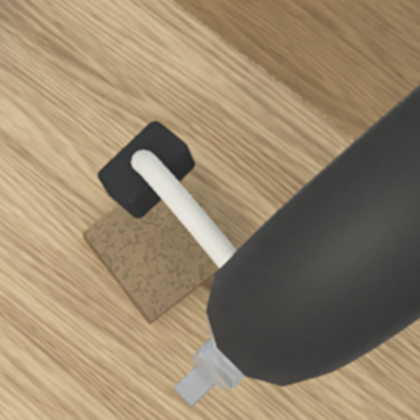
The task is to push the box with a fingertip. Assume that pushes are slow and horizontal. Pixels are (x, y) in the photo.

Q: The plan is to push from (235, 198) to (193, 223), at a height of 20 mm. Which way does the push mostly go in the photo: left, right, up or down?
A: left

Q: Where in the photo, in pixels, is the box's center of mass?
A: (161, 244)

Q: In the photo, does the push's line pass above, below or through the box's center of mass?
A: Through it

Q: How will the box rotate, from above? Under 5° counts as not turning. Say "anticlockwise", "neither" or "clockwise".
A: neither
